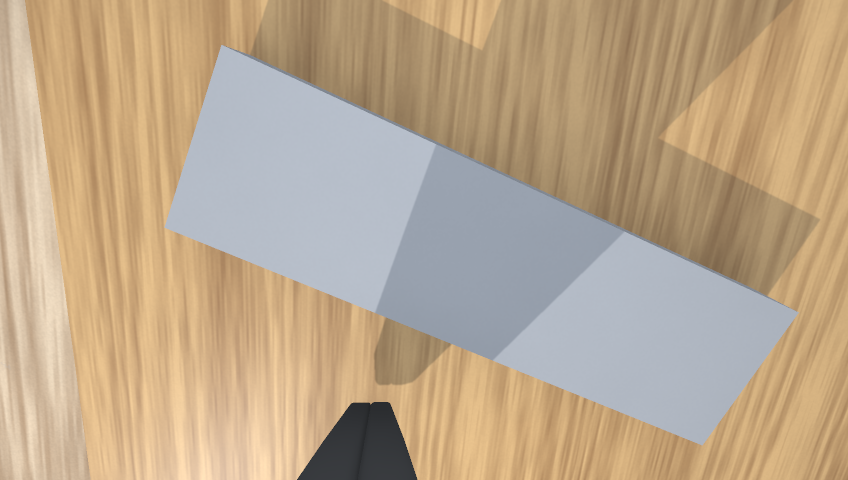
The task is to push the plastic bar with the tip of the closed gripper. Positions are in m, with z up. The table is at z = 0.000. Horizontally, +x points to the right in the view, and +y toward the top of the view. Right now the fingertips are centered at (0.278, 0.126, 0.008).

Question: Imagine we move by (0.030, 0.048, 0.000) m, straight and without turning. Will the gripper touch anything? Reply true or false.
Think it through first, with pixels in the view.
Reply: Path of the gripper's tip: (371, 414) to (477, 258)
Height above the table: 0.008 m to 0.008 m
After 0.027 m, a finger hits the plastic bar at (445, 340).
Answer: true

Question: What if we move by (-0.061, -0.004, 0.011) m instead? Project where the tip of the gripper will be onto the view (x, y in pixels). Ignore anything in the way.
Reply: (142, 453)

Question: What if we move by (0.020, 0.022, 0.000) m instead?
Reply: (438, 347)

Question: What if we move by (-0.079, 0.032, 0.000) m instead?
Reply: (81, 315)
